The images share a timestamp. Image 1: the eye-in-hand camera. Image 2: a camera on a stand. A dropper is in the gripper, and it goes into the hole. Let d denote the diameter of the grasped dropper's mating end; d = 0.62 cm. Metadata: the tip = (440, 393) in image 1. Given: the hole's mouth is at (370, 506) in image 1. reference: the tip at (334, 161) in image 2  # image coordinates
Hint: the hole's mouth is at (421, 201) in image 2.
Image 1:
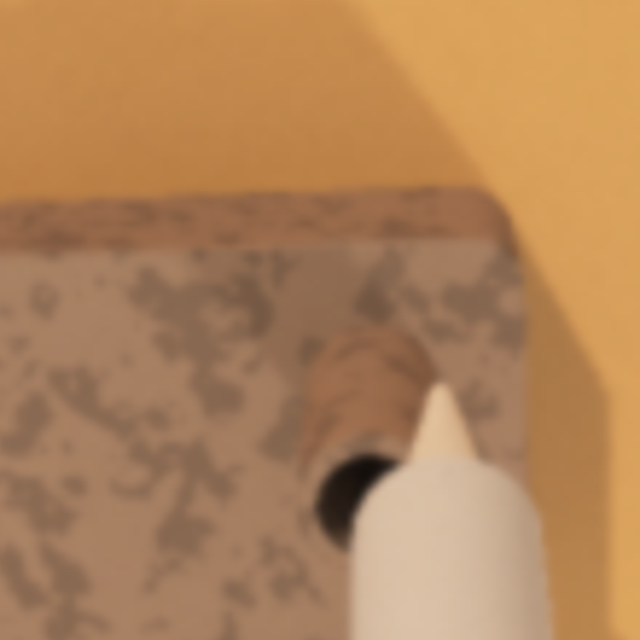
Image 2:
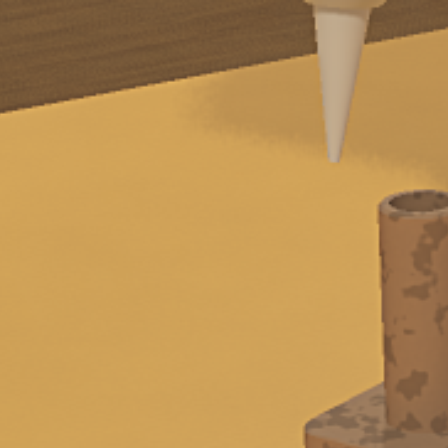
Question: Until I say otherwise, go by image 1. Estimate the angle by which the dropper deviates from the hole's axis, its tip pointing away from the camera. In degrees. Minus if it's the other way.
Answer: -8
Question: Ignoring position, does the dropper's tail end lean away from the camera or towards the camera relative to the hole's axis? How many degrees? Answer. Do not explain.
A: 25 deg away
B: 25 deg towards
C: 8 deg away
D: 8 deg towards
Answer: C
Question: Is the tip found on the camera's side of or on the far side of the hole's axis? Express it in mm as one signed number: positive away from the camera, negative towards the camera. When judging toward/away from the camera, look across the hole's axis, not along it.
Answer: -9.5
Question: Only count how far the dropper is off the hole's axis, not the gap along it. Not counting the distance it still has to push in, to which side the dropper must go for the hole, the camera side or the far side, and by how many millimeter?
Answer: To the far side, 9.5 mm.
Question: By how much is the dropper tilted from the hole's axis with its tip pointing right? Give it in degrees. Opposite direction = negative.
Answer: 0
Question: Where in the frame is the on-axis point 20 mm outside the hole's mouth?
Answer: (369, 629)
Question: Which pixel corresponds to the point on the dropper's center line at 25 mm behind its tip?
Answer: (450, 607)
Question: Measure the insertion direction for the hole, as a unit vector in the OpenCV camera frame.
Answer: [0.01, -0.26, 0.97]
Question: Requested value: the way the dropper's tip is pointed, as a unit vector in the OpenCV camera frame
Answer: [0.01, -0.40, 0.92]
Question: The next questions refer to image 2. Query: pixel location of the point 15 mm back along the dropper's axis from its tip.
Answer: (341, 21)
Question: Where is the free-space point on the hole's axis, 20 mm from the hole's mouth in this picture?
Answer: (416, 23)
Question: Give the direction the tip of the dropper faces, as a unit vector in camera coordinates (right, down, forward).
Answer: [-0.07, 0.95, 0.32]
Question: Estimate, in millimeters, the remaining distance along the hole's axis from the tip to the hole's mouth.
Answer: 6.5 mm
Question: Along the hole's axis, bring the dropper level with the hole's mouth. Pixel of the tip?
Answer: (336, 218)
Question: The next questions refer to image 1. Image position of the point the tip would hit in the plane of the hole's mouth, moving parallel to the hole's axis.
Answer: (438, 362)
